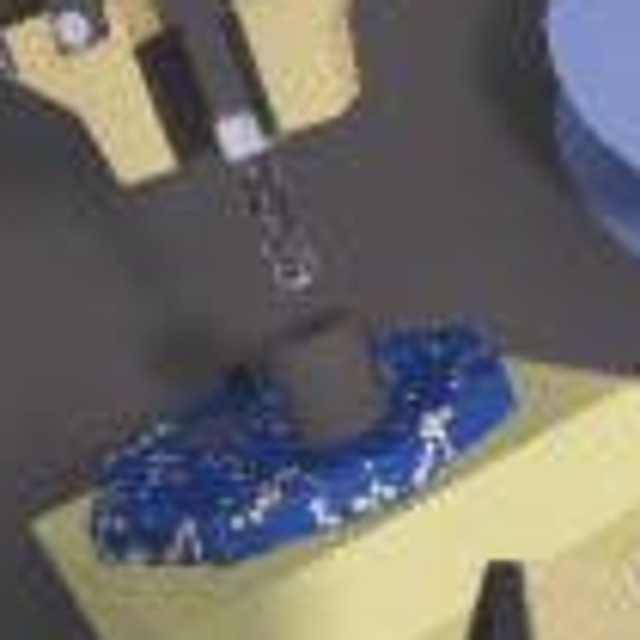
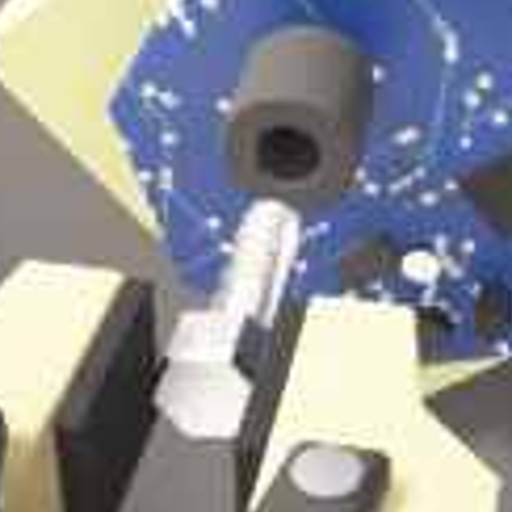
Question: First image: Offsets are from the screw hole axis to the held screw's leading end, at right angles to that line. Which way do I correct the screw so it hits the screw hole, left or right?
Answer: left
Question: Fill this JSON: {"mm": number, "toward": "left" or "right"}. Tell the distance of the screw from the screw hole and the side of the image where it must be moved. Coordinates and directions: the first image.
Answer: {"mm": 1.8, "toward": "left"}
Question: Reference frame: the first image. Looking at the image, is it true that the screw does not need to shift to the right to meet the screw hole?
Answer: Yes
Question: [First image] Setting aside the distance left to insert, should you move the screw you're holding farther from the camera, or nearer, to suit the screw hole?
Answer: Nearer
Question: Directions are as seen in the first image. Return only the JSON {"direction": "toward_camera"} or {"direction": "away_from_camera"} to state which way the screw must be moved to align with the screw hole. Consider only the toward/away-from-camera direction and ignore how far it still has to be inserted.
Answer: {"direction": "toward_camera"}
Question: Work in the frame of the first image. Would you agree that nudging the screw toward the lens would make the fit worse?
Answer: No
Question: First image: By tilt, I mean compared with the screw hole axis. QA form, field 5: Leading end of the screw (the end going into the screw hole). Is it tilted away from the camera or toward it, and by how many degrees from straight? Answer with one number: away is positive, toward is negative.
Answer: 3°
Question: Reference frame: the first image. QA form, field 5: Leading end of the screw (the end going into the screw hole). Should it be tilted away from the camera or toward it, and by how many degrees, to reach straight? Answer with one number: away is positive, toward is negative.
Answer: -3°
